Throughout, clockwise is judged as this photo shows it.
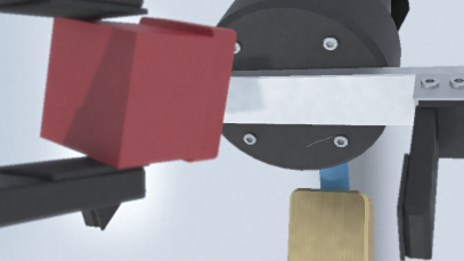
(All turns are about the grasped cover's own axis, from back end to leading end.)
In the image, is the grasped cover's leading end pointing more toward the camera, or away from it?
Away

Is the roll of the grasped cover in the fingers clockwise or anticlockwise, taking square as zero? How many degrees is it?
12° clockwise

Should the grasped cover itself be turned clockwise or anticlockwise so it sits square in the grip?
Anticlockwise
